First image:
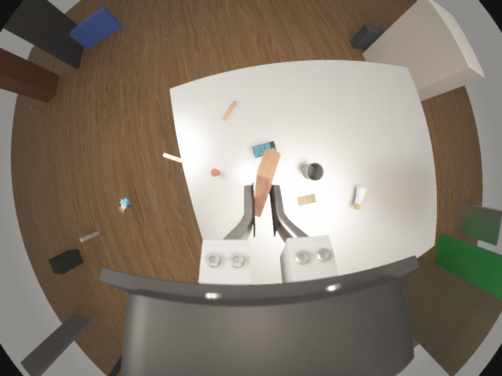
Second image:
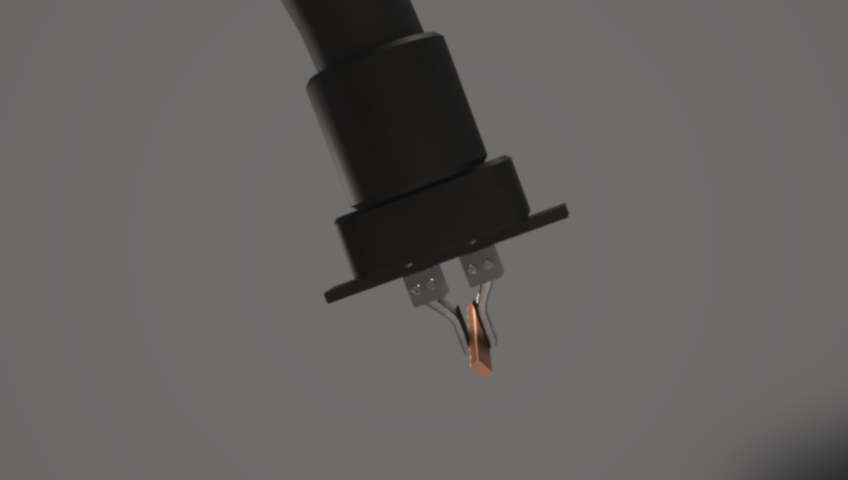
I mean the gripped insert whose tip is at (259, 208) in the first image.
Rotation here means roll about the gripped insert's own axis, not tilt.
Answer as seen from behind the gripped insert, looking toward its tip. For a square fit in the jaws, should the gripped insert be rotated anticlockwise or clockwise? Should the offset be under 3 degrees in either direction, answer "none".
Anticlockwise

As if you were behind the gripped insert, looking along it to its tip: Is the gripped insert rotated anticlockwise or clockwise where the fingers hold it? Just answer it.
Clockwise

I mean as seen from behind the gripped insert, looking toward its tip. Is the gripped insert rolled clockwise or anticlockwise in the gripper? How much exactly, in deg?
Clockwise, 22 degrees

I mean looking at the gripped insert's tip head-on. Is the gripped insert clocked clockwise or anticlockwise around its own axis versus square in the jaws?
Anticlockwise
